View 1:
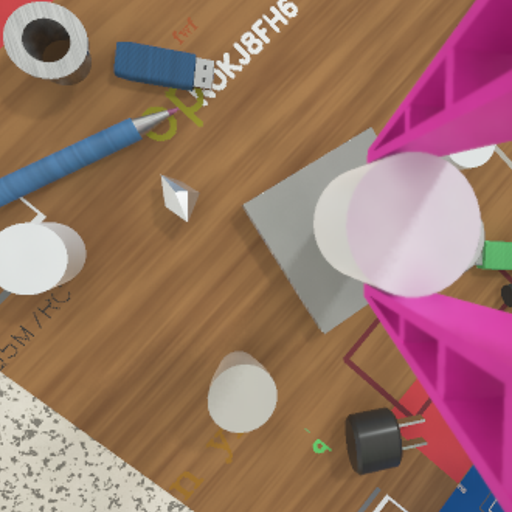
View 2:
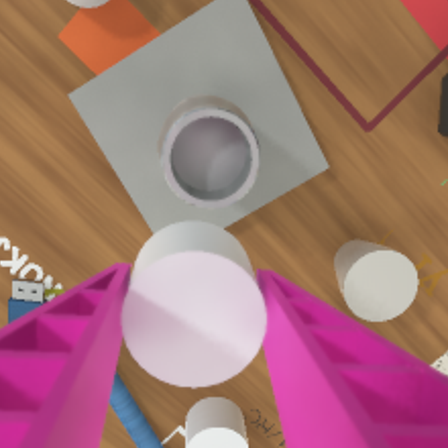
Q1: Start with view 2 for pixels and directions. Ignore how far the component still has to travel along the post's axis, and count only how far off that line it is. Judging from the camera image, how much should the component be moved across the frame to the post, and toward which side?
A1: 5 mm toward the right
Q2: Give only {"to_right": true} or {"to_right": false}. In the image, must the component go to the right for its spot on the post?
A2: {"to_right": true}
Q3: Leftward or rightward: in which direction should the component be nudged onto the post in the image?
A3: Rightward
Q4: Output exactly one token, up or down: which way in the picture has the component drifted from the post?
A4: down
